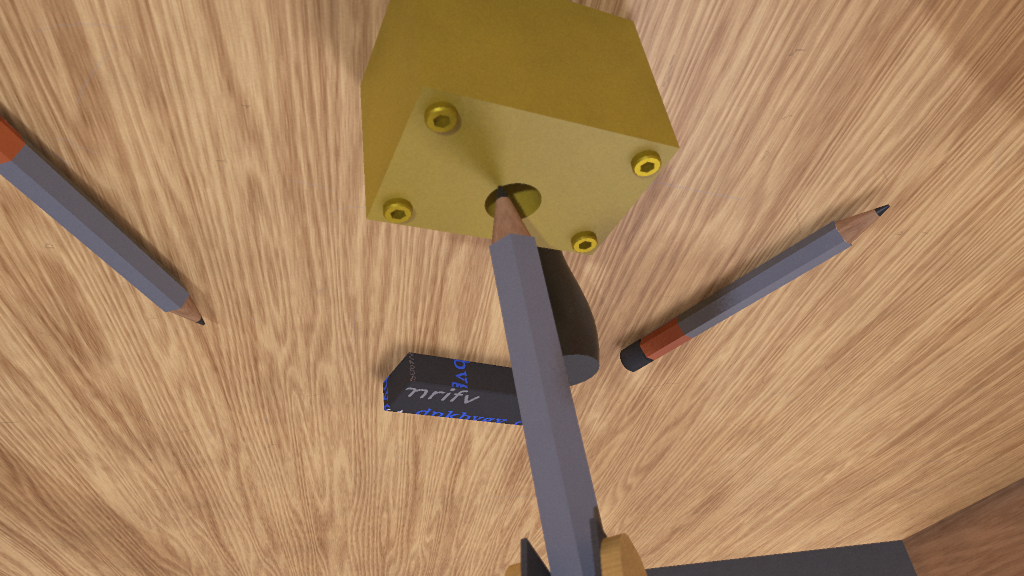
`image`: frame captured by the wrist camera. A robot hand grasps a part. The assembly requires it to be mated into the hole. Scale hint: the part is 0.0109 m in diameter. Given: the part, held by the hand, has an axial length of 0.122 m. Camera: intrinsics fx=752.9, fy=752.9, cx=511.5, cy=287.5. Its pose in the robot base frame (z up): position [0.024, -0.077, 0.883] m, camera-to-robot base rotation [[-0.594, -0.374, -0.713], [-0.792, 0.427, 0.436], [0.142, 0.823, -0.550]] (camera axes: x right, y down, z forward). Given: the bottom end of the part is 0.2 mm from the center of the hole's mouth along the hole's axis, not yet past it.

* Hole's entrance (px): [513, 202]
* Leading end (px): [499, 187]
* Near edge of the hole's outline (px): [509, 183]
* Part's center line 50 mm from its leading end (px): [542, 390]
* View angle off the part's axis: 48.2°
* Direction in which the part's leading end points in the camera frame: [-0.16, -0.81, 0.56]
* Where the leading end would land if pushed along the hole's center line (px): [499, 186]
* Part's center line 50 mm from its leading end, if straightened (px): [536, 393]

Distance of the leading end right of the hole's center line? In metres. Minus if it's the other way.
-0.0023

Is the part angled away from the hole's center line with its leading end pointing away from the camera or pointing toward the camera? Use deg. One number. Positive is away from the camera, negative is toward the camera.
0.8

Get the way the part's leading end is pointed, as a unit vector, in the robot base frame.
[0.00, 0.03, -1.00]

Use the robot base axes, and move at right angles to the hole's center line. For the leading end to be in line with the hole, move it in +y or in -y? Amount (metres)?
+y, 0.0012 m

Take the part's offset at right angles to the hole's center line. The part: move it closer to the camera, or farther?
Farther

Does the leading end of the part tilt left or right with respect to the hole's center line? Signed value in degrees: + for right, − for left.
-1.4
